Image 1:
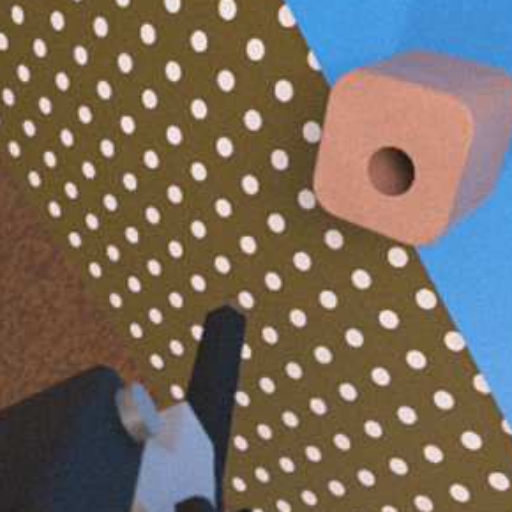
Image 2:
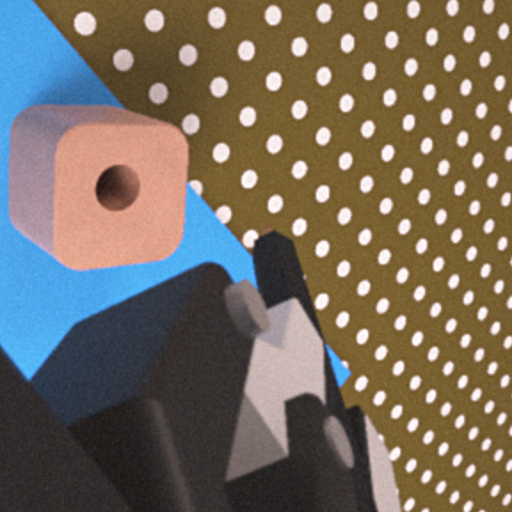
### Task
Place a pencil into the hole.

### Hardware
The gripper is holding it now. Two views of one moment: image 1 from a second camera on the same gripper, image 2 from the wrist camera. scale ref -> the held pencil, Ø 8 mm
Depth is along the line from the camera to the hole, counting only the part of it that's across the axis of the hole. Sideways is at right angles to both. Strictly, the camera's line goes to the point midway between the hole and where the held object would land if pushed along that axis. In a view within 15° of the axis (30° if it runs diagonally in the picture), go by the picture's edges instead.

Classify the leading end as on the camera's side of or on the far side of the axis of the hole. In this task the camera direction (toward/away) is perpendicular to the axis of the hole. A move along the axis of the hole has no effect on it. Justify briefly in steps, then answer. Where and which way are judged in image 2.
Image 2: leading end at (267, 228), hole at (118, 188)
Image 1: leading end at (231, 296), hole at (390, 171)
Let g be the gap along the axis, d the offset away from image 2's camera, and s the offset downward in image 2
s ≈ -5.6 mm
In image 2 it looks 27.6 mm out along the axis: 0.47 g + 0.88 d + 0.03 s = 27.6
In image 1 it looks 4.8 mm across the axis (down is positive): -0.95 d - 0.31 s = 4.8
Solving: g = 65.1 mm, d = -3.2 mm
So: camera's side

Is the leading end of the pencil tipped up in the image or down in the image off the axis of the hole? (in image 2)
up

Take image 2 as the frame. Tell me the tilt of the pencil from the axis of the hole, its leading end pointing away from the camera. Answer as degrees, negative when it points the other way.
25
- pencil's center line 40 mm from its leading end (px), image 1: (206, 419)
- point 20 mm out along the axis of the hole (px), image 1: (350, 195)
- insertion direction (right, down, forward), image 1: [0.61, -0.39, 0.69]
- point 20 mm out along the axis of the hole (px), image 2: (155, 206)
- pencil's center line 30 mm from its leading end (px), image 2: (283, 297)
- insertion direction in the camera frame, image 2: [-0.61, -0.24, 0.75]
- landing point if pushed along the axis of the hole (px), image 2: (117, 163)
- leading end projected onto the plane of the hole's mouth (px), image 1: (386, 197)
